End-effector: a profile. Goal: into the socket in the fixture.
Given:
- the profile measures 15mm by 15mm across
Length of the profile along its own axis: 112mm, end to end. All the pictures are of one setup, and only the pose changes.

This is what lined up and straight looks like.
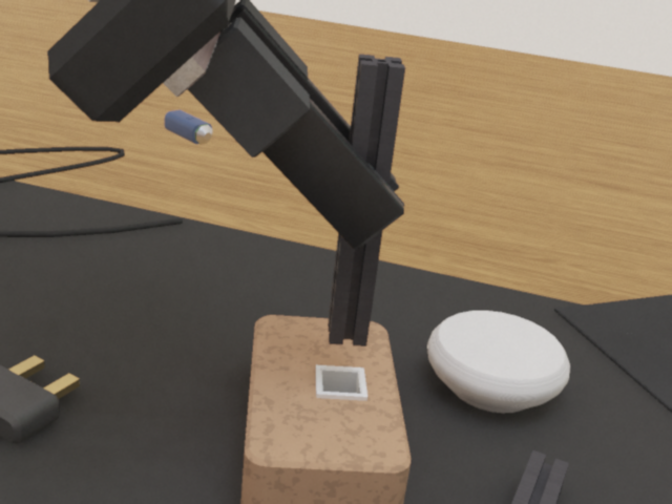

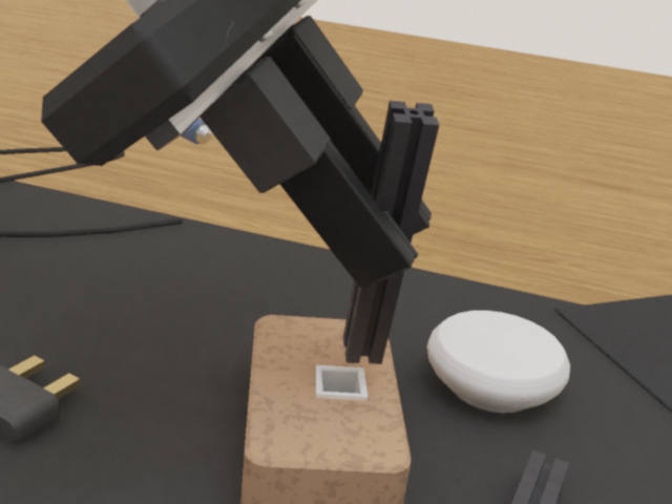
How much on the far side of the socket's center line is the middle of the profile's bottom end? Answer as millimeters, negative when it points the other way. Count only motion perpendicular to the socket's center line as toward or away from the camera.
7.1

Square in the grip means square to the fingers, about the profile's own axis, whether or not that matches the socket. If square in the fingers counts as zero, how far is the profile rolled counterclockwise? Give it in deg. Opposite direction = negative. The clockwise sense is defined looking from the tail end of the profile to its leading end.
22.2

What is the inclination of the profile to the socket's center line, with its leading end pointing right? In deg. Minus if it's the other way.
-3.2

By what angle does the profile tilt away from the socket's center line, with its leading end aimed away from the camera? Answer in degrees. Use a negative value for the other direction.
10.5

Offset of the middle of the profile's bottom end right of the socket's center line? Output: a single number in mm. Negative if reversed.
7.0
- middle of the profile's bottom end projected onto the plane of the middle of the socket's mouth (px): (358, 373)
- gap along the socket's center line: 11.3 mm

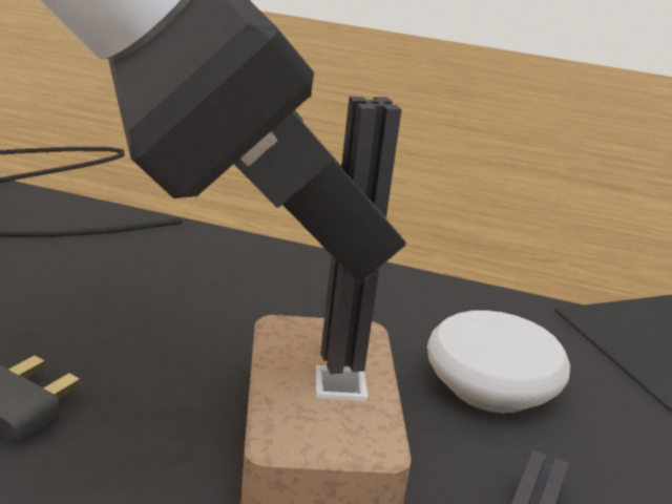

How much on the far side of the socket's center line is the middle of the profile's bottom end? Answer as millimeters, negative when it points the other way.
4.2

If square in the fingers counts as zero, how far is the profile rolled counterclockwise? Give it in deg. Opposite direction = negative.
0.0

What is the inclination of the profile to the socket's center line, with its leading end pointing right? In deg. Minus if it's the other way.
0.0

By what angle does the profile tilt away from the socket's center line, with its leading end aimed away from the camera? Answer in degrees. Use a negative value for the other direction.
0.0

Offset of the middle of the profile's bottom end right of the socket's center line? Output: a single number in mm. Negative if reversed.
-0.4
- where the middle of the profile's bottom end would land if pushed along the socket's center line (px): (340, 374)
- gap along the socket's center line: 6.1 mm

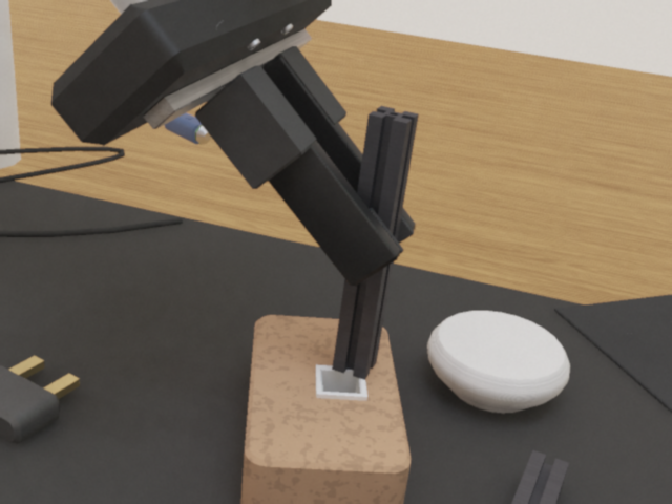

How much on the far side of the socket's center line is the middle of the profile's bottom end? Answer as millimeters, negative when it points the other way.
11.4

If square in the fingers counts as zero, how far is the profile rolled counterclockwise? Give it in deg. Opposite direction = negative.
-4.0

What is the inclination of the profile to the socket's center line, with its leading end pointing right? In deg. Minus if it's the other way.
-1.1

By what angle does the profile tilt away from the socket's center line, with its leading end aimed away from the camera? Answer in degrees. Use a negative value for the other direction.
-0.5

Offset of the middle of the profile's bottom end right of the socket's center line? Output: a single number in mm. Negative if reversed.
4.8
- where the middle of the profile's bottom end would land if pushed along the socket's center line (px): (354, 366)
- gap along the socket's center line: 0.4 mm

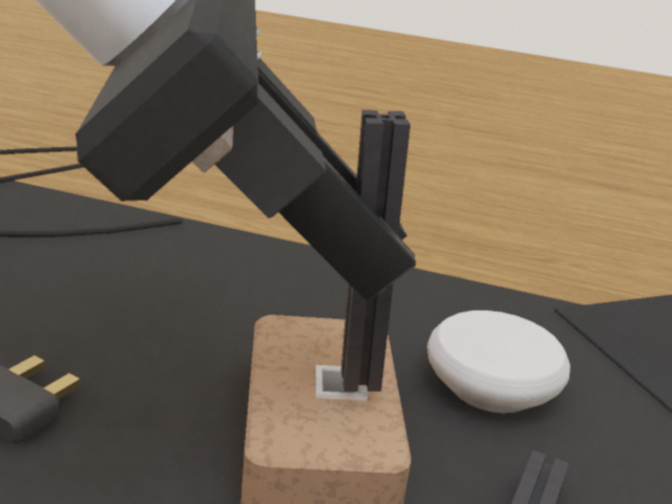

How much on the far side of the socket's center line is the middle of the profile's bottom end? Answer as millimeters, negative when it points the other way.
-4.8

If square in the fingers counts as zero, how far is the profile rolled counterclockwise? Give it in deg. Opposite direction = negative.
0.0

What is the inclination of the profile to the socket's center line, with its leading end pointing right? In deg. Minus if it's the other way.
2.1

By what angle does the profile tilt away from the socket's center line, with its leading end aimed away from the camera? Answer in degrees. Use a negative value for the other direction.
0.9

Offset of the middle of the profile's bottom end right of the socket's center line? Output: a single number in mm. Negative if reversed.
8.0
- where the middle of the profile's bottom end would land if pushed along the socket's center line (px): (359, 389)
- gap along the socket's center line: 4.6 mm

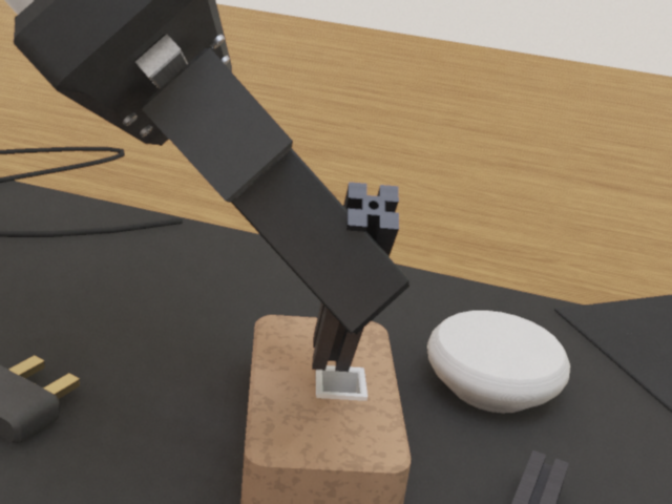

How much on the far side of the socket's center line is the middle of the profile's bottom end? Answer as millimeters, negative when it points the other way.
-0.5

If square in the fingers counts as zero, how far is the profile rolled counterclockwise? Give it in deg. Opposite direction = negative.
0.8

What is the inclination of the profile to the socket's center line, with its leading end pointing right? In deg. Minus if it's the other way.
-4.1

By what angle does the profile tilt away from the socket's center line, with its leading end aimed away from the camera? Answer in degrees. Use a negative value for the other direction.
33.5

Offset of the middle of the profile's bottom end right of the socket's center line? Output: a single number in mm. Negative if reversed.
-5.6
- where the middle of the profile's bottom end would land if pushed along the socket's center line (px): (327, 379)
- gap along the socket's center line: 12.8 mm

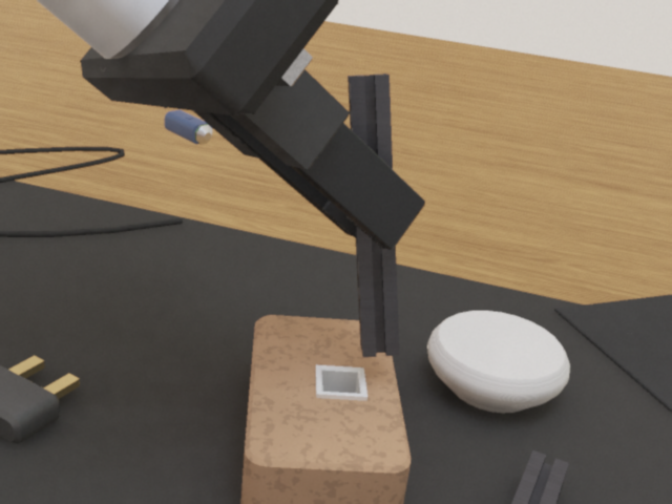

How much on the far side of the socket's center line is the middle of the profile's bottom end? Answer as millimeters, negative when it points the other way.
6.1

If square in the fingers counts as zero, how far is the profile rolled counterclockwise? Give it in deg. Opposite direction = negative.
-24.9

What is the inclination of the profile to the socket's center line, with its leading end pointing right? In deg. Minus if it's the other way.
10.0

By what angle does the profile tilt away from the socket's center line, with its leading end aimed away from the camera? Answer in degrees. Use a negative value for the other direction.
-11.9

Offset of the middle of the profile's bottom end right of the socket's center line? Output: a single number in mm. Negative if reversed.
14.1
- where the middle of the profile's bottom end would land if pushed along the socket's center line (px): (375, 377)
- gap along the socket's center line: 13.6 mm

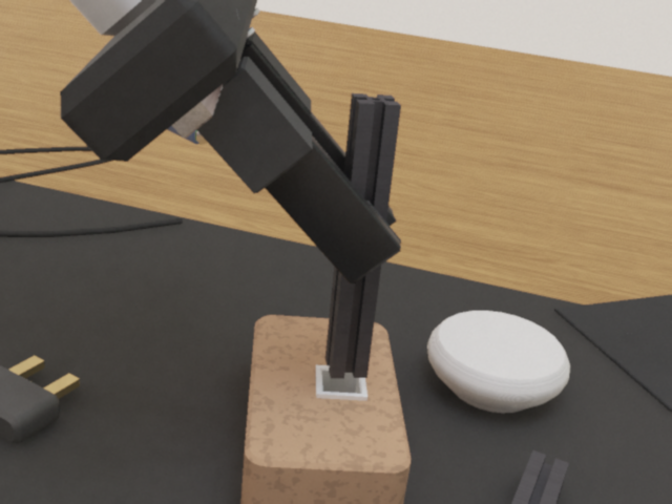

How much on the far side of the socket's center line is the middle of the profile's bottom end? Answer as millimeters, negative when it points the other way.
-2.3

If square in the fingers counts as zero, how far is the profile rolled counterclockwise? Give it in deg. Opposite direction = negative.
7.4

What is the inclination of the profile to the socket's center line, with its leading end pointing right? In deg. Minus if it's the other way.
0.8

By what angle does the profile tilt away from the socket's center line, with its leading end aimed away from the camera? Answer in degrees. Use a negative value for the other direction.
-2.7

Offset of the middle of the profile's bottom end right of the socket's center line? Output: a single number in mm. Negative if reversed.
1.3
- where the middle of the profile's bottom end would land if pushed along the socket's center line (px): (343, 384)
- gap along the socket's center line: 7.9 mm
